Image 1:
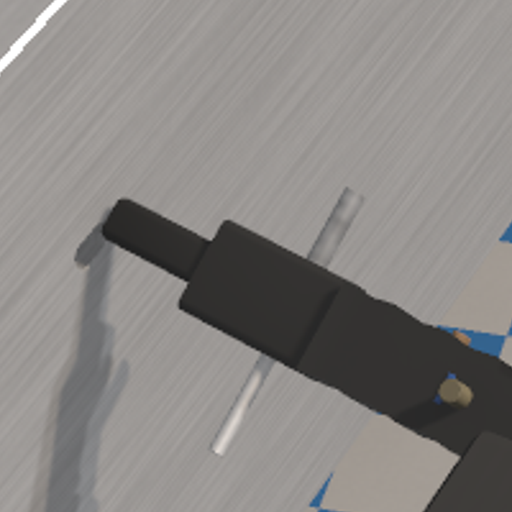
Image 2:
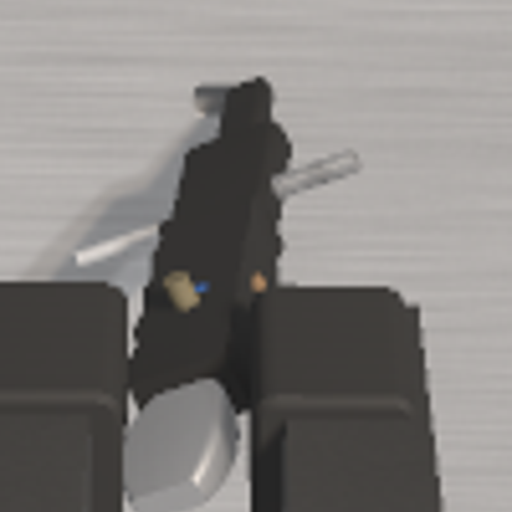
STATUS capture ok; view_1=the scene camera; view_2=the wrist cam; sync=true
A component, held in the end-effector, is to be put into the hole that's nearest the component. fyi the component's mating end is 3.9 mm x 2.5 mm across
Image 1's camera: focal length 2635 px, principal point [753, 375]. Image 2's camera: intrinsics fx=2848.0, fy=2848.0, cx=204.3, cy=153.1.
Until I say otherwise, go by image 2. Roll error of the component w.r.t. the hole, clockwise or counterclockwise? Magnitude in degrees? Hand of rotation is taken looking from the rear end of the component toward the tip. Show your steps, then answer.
Across its tip, its midline runs from [229, 100] to [271, 85]
Matched to the hole, that would run from [227, 91] to [273, 94]
So it's rolled about 26° counterclockwise
=> counterclockwise, 26 deg
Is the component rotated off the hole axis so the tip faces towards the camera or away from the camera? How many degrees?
towards, 1 deg
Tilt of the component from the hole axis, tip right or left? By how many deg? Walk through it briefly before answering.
Tip at [250, 93]
50 mm back along its center line: [182, 432]
If it were straight, that would be at [258, 425]
The difference has a component of 76.0 px left
At about 14.63 px/mm, that's 76.0 / 14.63 = 5.2 mm
Its rear end leans asin(5.2 / 50) = 6° that way, so its tip points right
=> right, 6 deg
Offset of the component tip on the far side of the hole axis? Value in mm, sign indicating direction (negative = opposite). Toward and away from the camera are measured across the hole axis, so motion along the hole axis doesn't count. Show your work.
Image 2: tip at [250, 93], hole at [218, 101]
Image 1: tip at [115, 218], hole at [92, 247]
Let g be the gap along the axis, d the offset away from image 2's camera, and s the offset to the right in image 2
s ≈ 2.7 mm
In image 2 it looks -0.7 mm out along the axis: 0.46 g + 0.89 d - 0.01 s = -0.7
In image 1 it looks 0.9 mm out along the axis: 0.85 g + 0.47 d + 0.25 s = 0.9
Solving: g = 1.0 mm, d = -1.3 mm
=> -1.3
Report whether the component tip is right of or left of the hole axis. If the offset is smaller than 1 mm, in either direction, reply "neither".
right
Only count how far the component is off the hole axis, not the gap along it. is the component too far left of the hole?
no
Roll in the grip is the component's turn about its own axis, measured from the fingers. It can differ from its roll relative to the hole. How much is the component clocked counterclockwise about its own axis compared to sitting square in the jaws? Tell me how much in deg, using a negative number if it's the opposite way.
26
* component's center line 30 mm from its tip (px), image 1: [400, 366]
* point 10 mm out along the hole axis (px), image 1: [191, 285]
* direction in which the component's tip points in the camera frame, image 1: [-0.84, -0.42, 0.35]
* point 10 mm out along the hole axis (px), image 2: [218, 157]
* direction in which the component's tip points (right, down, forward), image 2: [0.11, -0.48, 0.87]
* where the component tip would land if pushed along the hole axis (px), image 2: [250, 88]
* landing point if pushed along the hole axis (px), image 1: [107, 215]
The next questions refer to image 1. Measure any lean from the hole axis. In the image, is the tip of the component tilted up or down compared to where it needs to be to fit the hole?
up
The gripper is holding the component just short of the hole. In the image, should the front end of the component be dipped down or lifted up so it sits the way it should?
down
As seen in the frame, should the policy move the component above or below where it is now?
Below
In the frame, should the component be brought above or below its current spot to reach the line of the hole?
Below
